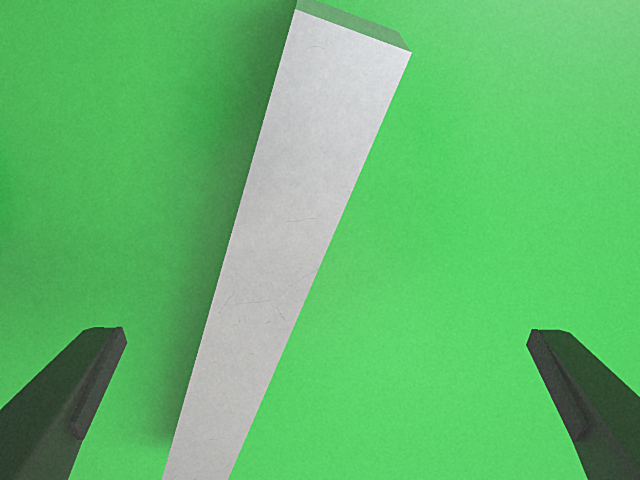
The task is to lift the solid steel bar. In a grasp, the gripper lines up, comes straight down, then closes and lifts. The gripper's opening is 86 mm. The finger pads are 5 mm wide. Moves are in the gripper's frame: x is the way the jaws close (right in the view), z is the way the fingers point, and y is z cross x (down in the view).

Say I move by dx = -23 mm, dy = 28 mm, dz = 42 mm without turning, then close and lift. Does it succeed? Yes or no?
Yes

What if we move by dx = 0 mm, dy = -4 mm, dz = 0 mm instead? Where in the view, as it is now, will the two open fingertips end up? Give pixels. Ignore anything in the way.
[120, 319] and [533, 322]

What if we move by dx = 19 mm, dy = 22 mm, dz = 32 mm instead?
[243, 309] and [533, 311]

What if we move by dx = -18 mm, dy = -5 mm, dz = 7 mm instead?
[51, 295] and [442, 298]

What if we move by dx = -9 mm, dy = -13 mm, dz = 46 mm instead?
[137, 181] and [446, 183]

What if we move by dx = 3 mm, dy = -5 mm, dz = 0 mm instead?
[135, 315] and [550, 317]
